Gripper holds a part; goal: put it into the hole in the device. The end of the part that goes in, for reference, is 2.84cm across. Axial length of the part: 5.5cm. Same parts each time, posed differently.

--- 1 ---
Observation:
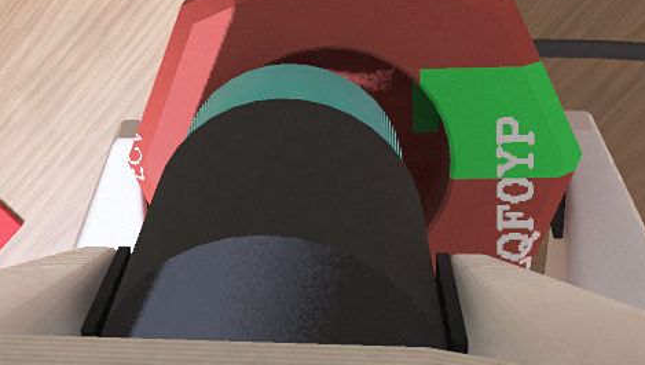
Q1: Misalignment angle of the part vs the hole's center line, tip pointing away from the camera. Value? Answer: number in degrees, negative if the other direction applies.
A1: -1
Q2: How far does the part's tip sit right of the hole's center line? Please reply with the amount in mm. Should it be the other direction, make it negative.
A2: -5.2
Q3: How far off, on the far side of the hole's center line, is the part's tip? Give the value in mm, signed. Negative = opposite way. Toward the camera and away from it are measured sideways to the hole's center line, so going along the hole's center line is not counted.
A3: +0.6
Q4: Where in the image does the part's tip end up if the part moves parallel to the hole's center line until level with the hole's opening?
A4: (291, 164)
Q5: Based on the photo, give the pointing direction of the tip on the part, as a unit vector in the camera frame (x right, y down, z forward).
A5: [0.13, -0.25, 0.96]

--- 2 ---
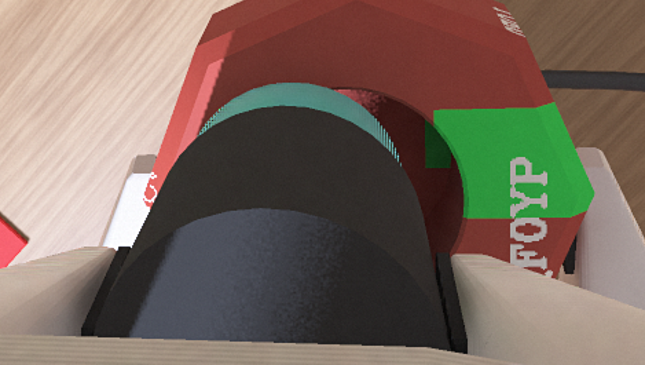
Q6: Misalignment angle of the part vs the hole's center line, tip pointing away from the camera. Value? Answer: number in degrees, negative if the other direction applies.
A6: +3
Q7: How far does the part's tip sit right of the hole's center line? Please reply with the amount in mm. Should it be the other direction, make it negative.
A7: -6.9
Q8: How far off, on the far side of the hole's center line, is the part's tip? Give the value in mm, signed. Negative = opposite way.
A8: -2.0
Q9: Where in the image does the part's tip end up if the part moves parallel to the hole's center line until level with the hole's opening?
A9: (294, 184)
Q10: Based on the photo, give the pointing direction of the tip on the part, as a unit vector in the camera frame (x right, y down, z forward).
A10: [0.13, -0.17, 0.98]

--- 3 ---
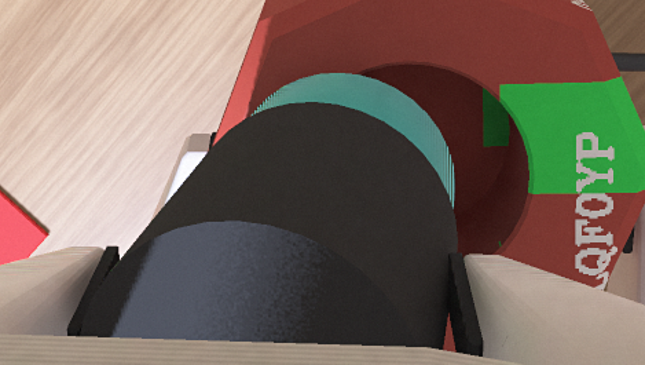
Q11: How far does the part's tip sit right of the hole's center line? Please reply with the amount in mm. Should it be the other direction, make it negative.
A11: -8.5
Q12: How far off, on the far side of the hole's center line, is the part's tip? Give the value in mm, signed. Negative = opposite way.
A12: -1.5
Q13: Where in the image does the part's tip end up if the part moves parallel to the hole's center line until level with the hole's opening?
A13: (343, 170)
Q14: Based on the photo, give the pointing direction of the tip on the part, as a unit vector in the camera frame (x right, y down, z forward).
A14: [0.28, -0.21, 0.94]
